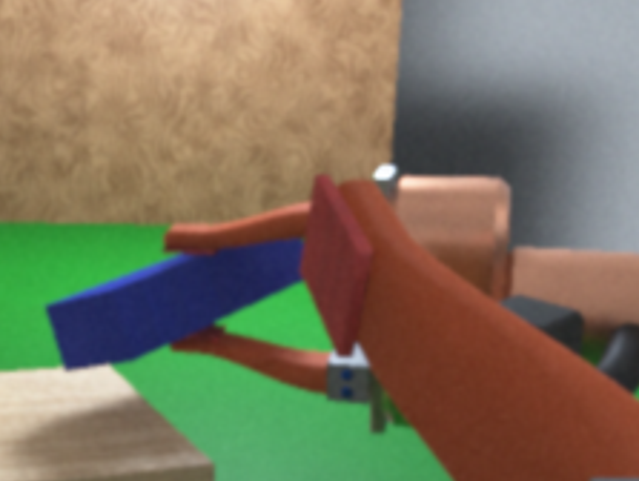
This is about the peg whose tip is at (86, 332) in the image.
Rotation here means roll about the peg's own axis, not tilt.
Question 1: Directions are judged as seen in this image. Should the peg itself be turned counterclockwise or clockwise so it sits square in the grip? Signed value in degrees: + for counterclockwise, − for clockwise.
-19
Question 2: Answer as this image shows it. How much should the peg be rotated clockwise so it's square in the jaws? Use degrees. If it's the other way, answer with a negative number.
19
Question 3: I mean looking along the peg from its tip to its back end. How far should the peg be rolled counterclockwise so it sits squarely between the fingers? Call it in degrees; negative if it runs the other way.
-19
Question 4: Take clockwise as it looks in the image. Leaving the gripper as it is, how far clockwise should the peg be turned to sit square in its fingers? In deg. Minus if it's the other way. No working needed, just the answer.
19
